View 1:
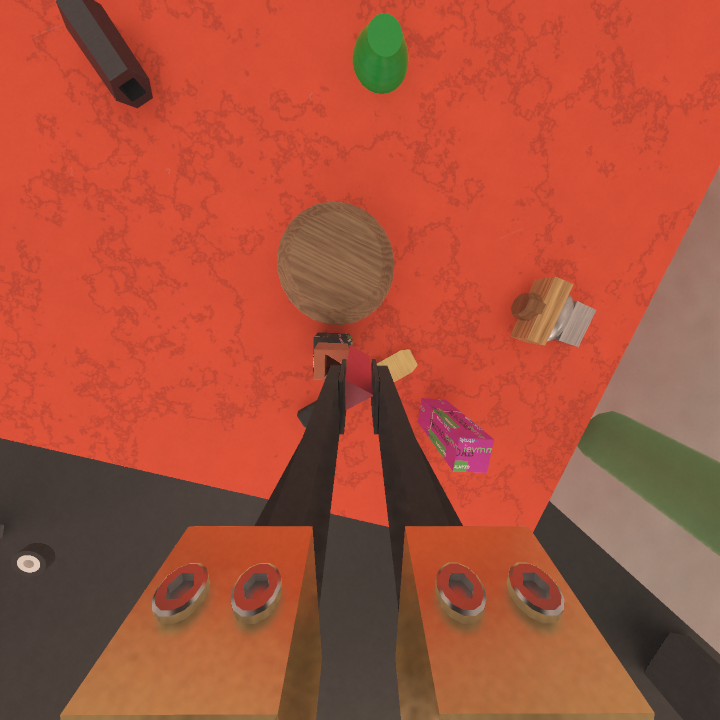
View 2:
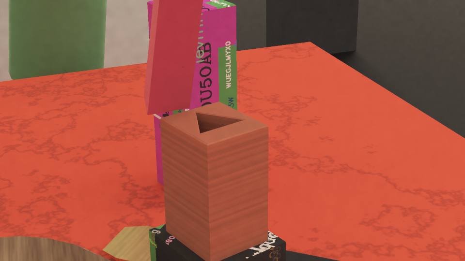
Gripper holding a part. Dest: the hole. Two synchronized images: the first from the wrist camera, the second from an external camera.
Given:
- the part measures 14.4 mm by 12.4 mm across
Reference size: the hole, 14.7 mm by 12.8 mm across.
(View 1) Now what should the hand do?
Tilt the part's back end 5° right and 7° up in the image, pivoting on its tip. Twist it 3° clockwise, as seen from its back end. Shift the part 16 mm left and 6 mm down in the image. Then guide it straight in.
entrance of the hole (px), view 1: (331, 365)
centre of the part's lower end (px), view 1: (356, 355)
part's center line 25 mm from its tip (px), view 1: (355, 369)
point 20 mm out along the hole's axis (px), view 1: (330, 372)
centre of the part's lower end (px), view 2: (160, 106)
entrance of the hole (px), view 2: (213, 121)
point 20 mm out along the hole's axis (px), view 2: (211, 50)
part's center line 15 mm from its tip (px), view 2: (165, 55)
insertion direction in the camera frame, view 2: [0.01, 0.92, 0.40]
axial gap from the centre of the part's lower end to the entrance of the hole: 1 mm
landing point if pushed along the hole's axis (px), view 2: (160, 110)
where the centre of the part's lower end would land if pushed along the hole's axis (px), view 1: (356, 355)
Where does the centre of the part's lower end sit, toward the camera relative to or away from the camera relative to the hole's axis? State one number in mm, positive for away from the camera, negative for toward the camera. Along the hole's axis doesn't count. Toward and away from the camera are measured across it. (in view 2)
9
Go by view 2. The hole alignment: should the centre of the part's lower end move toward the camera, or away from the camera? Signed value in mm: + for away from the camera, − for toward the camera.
-9
